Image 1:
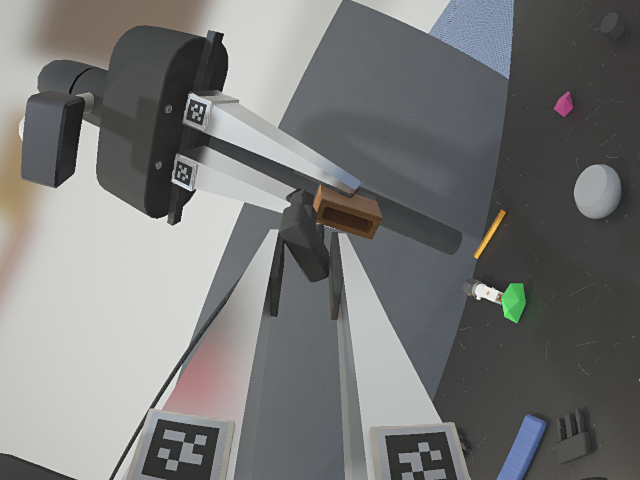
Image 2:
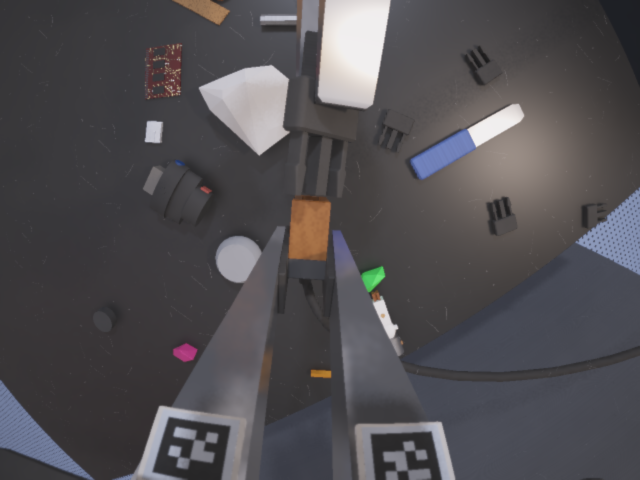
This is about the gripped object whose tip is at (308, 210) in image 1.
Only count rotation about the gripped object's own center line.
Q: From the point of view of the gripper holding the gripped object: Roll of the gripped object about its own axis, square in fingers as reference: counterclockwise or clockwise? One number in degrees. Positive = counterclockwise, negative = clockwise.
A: 29
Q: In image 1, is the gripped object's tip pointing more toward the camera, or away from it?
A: Away
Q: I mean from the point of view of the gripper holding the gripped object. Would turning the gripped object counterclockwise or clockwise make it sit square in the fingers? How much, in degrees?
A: Clockwise, 29 degrees
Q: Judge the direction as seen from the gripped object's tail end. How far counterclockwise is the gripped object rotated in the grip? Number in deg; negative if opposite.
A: 29
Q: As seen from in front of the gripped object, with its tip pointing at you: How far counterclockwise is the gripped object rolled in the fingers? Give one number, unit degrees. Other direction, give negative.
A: -29
